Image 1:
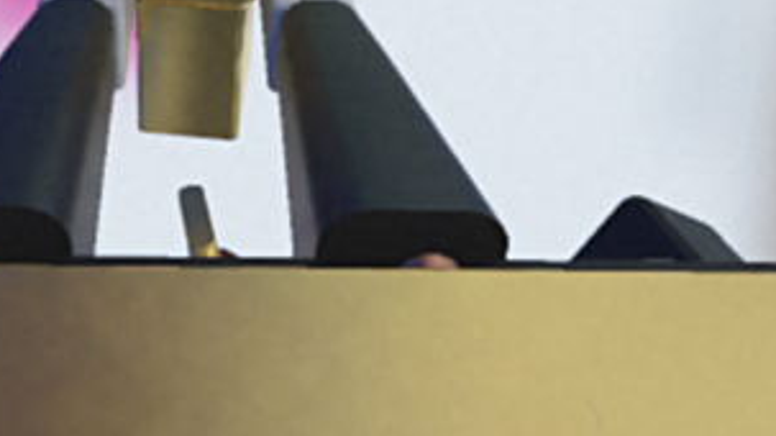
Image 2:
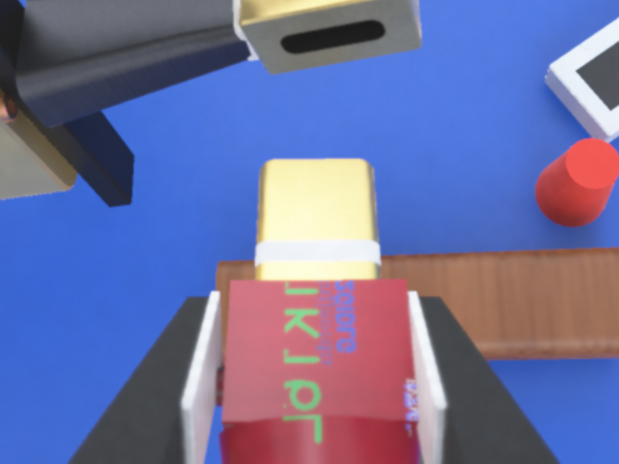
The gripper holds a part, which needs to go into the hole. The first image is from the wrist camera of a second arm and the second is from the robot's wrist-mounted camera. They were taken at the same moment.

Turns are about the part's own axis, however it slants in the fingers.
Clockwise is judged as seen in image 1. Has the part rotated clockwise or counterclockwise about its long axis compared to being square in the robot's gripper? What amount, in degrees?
0 deg

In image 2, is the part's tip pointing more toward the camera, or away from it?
Away
